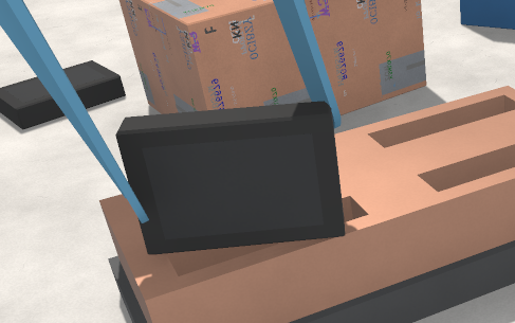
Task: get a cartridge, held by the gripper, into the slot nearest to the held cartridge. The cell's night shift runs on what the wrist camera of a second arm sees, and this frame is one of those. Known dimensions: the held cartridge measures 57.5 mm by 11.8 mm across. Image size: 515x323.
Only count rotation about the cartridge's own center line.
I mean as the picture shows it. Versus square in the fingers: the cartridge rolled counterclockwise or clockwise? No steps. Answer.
Clockwise
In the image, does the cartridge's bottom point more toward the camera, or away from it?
Away
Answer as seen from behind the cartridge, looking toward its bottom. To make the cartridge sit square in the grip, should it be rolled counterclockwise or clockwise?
Counterclockwise
